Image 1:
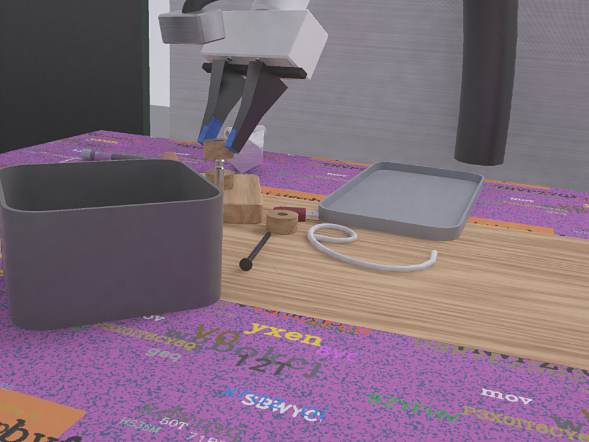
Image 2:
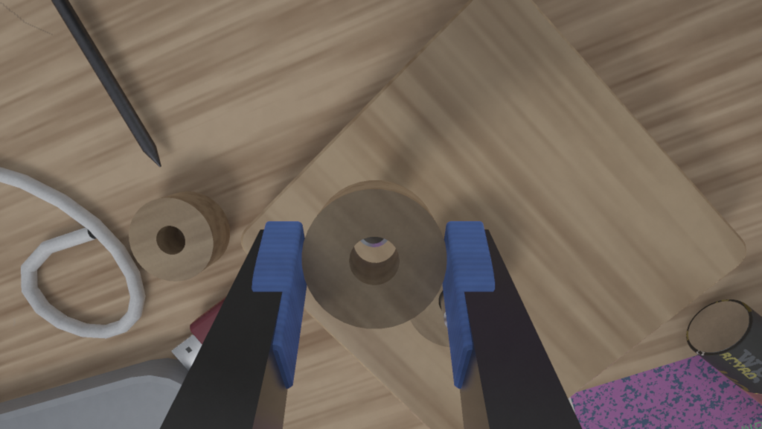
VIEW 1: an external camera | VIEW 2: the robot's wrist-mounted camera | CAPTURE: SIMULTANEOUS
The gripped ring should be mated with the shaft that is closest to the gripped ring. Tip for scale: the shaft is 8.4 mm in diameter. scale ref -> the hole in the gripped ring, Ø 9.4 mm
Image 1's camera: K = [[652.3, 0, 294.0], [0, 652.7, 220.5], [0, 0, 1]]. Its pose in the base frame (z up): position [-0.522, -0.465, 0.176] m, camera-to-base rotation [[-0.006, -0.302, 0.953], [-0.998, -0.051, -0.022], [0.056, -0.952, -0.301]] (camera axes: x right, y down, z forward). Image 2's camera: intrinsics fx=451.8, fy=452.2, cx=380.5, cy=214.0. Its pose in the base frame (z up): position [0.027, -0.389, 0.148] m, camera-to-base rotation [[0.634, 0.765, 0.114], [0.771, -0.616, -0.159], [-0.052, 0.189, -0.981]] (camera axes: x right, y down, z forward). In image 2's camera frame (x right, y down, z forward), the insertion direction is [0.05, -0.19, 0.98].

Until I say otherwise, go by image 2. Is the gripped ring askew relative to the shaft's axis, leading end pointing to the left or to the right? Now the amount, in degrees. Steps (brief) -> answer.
Leading end at [375, 241]
10 mm back along its center line: [374, 254]
If it were straight, that would be at [371, 254]
The difference has a component of 2.7 px to the right
At about 5.12 px/mm, that's 2.7 / 5.12 = 0.5 mm
Its back end leans asin(0.5 / 10) = 3° that way, so its leading end points to the left
Final answer: Left, 3 deg
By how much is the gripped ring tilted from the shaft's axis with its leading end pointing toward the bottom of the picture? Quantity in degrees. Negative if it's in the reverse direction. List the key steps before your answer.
Leading end at [375, 241]
10 mm back along its center line: [374, 254]
If it were straight, that would be at [371, 254]
The difference has a component of 0.0 px toward the bottom of the picture
At about 4.96 px/mm, that's 0.0 / 4.96 = 0.0 mm
Its back end leans asin(0.0 / 10) = 0° that way
Final answer: 0
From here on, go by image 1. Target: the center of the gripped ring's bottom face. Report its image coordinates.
[219, 156]
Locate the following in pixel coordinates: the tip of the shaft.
[219, 166]
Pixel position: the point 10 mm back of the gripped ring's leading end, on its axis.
[219, 145]
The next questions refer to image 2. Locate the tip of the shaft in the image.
[373, 231]
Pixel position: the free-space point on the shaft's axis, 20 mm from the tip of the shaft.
[366, 254]
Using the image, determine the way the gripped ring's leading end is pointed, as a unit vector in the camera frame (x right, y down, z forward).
[0.00, -0.19, 0.98]
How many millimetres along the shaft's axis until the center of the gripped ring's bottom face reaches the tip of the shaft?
8.6 mm
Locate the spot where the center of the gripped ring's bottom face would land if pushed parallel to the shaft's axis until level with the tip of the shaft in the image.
[377, 232]
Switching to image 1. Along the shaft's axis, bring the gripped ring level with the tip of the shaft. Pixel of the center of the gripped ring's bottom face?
[219, 166]
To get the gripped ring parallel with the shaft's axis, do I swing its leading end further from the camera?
Yes
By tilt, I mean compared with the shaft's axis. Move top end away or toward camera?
toward
